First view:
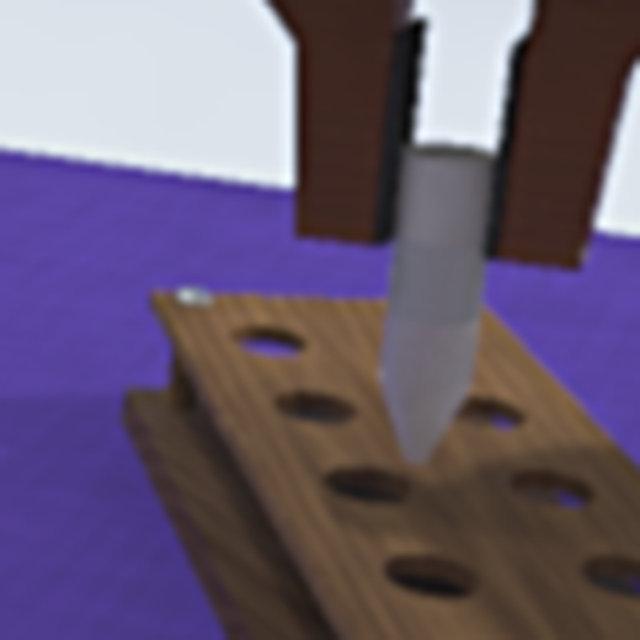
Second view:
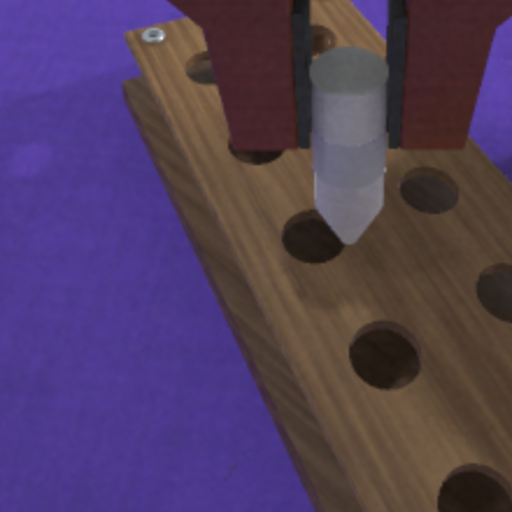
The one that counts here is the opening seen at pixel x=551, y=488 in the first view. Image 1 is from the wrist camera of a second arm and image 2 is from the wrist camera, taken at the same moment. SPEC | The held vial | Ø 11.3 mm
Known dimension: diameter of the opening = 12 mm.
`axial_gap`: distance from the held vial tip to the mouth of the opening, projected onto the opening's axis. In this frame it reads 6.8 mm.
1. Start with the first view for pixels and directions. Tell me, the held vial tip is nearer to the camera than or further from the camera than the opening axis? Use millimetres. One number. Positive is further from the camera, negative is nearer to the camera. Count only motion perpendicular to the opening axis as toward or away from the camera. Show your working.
The first view: tip at (416, 459), opening at (551, 488)
The second view: tip at (349, 237), opening at (429, 189)
Let g be the gap along the axis, d the offset away from the first view's camera, and s the offset to the right in the first view
s ≈ -17.7 mm
In the first view it looks 0.0 mm out along the axis: 0.93 g + 0.38 d + 0.01 s = 0.0
In the second view it looks -11.4 mm out along the axis: 0.66 g + 0.71 d + 0.25 s = -11.4
Solving: g = 6.8 mm, d = -16.1 mm
Answer: -16.1
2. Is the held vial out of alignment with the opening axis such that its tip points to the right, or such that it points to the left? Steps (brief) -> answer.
Tip at (416, 459)
30 mm back along its center line: (444, 214)
If it were straight, that would be at (463, 220)
The difference has a component of 20.2 px to the left
At about 8.57 px/mm, that's 20.2 / 8.57 = 2.4 mm
Its rear end leans asin(2.4 / 30) = 5° that way, so its tip points to the right
Answer: right
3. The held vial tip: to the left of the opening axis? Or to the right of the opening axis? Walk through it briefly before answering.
Tip at (416, 459), opening at (551, 488)
Gap along the axis ≈ 6.8 mm
Pushed straight in, it lands at (406, 509)
Its miss has a component of 137.2 px to the left
Scale that way ≈ 7.76 px/mm
Offset = 137.2 / 7.76 = 17.7 mm
Answer: left
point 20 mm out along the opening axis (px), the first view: (586, 342)
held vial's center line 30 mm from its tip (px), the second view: (349, 108)
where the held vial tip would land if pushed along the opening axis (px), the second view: (345, 260)
